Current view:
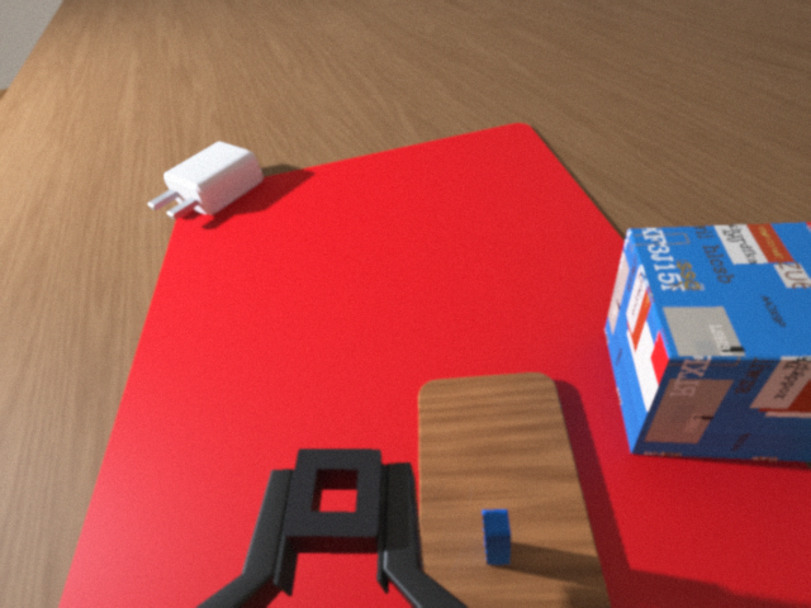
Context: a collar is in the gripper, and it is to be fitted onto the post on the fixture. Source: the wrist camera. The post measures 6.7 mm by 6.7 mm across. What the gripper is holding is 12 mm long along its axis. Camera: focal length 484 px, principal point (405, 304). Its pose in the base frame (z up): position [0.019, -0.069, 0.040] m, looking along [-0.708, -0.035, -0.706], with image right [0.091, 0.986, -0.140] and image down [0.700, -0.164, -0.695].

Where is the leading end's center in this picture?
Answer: (340, 509)

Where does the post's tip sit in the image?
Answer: (496, 521)

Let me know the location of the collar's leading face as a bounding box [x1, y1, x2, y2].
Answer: [291, 469, 383, 554]

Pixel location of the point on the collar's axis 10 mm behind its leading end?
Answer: (335, 492)

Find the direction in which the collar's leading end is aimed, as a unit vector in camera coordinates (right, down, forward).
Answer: [0.00, 0.70, 0.71]

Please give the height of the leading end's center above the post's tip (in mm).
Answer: 15.7

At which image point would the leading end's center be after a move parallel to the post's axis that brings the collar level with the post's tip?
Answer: (353, 532)

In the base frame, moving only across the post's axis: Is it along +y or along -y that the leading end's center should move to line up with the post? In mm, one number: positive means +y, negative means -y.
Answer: 37.7

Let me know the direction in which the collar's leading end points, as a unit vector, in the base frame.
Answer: [-0.01, -0.14, -0.99]

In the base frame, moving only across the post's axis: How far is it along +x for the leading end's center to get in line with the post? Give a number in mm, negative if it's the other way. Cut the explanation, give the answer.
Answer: 2.5

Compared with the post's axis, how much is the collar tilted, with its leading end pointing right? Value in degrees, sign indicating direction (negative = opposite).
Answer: -8

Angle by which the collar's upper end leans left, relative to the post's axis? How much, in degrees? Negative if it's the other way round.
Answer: -8

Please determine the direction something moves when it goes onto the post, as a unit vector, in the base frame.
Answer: [0.00, 0.00, -1.00]

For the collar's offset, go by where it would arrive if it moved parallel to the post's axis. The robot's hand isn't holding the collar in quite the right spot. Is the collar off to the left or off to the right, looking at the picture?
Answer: It's off to the left.

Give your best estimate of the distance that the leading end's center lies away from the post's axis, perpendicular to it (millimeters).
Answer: 37.8
